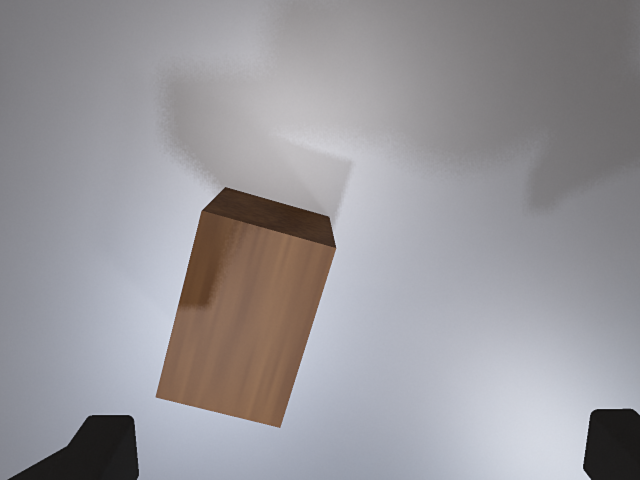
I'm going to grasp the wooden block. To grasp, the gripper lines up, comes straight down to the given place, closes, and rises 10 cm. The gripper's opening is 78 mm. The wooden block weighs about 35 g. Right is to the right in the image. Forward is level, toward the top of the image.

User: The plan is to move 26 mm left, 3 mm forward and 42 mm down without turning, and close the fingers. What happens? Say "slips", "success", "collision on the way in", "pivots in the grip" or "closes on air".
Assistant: success

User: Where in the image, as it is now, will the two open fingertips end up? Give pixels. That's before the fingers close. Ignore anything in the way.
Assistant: (79, 332) and (397, 330)

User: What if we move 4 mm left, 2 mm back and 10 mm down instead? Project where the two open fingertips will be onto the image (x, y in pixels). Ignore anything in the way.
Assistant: (134, 420) and (537, 415)

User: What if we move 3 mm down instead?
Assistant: (144, 435) and (577, 429)
